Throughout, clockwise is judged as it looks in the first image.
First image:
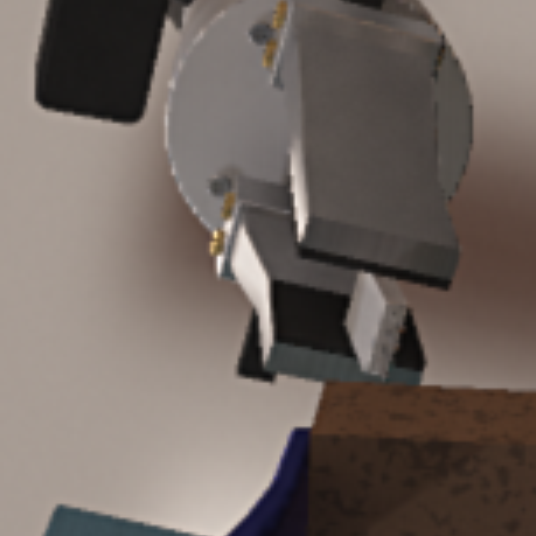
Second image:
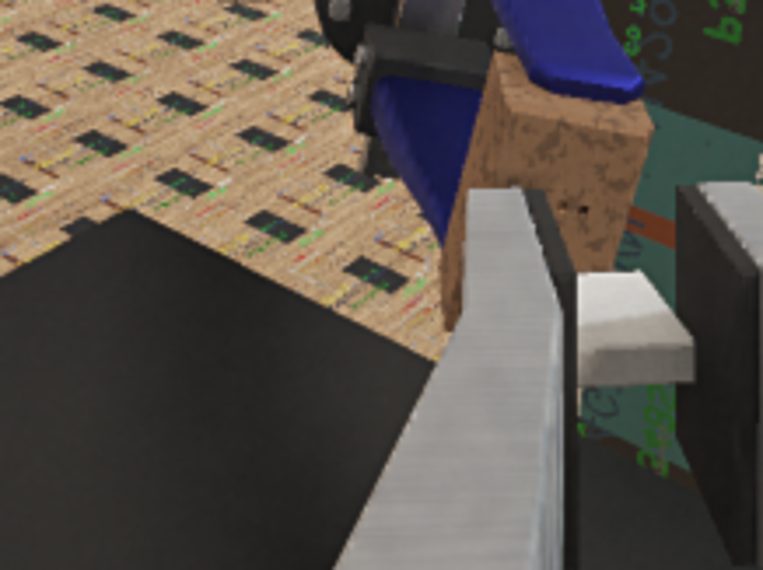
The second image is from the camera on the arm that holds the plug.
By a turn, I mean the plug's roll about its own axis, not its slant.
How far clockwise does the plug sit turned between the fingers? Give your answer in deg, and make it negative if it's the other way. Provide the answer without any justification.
0
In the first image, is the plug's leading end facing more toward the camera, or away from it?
toward
